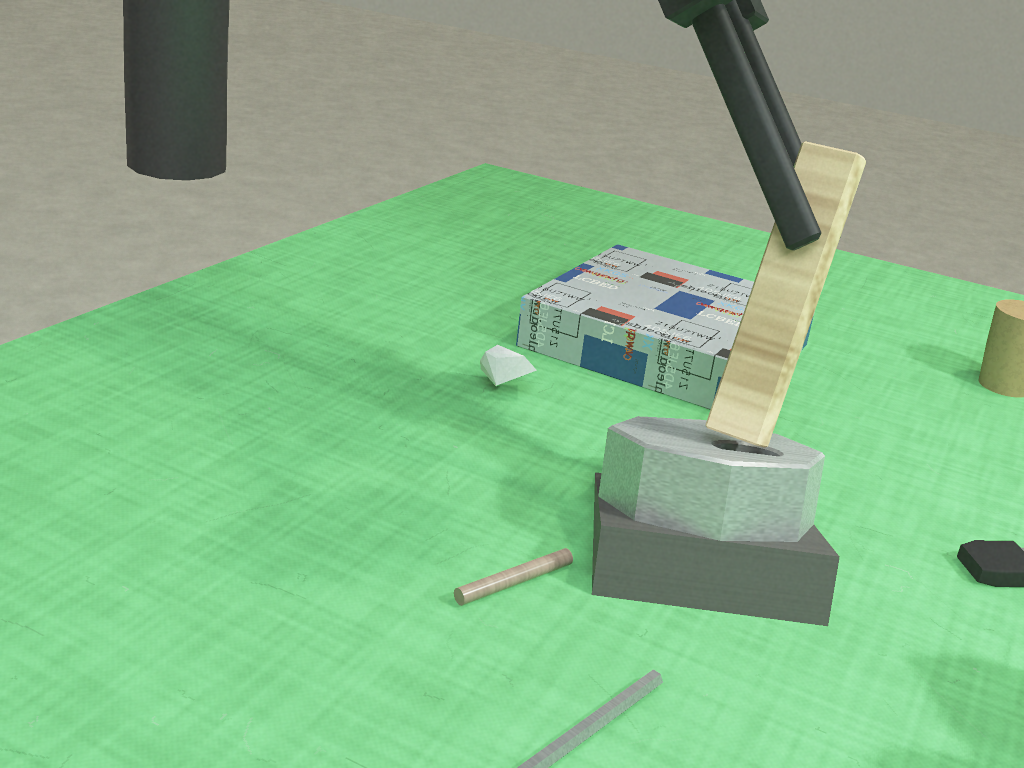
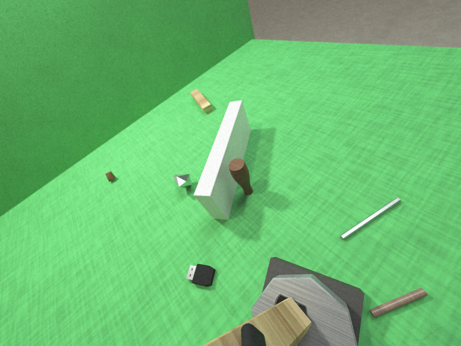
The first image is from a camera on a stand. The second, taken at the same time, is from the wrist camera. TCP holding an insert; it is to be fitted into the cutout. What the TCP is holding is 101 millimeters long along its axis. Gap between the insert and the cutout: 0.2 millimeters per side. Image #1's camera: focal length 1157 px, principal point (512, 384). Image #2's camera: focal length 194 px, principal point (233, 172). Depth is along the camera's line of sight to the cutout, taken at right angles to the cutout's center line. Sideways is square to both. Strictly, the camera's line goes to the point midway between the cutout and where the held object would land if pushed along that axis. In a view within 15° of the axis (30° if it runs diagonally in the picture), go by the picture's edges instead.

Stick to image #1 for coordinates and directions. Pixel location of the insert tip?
(735, 437)
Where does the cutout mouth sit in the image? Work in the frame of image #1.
(747, 448)
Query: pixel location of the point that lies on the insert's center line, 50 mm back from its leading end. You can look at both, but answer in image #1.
(784, 296)
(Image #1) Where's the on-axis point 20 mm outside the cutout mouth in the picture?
(756, 390)
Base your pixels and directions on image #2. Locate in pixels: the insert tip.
(295, 315)
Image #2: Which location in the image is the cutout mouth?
(290, 310)
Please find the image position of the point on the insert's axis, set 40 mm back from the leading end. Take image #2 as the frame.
(271, 334)
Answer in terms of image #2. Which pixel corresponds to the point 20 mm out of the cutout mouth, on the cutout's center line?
(285, 318)
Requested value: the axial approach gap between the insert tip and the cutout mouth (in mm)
3.2 mm
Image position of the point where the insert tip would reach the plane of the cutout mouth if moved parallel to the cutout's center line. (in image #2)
(296, 313)
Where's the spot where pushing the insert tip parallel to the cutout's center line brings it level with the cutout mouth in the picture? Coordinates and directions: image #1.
(734, 446)
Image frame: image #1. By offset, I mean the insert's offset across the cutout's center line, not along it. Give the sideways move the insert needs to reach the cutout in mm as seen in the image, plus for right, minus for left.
+4.3 mm
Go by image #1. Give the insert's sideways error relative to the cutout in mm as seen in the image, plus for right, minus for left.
-4.3 mm
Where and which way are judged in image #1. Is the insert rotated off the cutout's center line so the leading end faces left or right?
Left
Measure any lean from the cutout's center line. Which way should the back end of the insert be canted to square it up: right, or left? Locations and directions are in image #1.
It should be canted left.
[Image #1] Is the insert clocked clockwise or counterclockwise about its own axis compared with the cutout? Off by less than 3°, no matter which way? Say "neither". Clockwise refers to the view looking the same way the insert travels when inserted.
Clockwise
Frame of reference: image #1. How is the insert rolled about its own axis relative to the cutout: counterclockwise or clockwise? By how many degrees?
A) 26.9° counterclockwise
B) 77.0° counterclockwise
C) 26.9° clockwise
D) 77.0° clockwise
C
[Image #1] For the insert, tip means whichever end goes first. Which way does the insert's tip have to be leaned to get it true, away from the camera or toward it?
Away
